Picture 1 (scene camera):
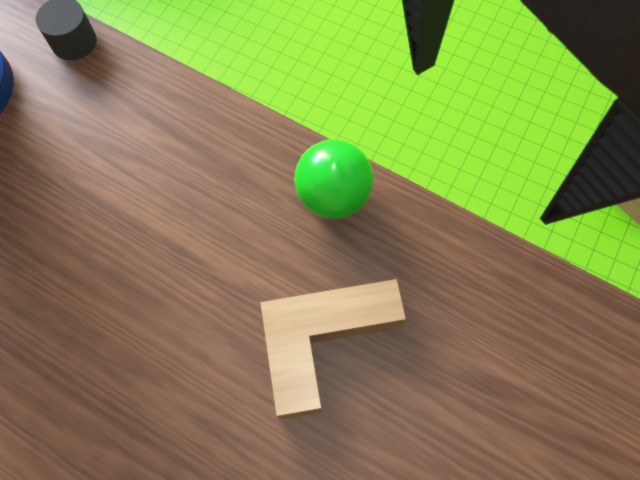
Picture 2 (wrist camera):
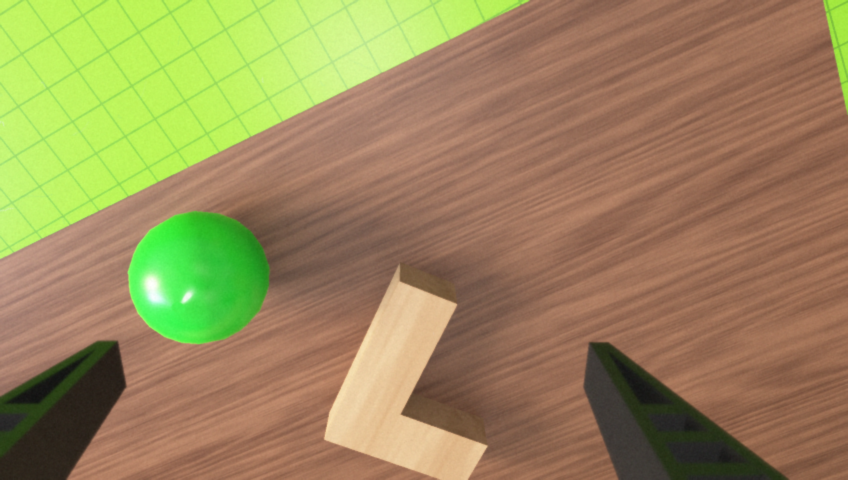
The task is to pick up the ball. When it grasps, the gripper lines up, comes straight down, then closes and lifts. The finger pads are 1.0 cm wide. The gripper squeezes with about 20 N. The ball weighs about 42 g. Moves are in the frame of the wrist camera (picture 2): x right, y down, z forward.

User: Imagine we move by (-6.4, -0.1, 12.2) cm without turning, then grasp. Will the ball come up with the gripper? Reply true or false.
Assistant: true

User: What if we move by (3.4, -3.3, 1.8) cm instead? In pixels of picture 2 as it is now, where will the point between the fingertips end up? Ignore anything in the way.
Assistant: (519, 201)

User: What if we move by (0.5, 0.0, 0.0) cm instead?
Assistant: (380, 364)
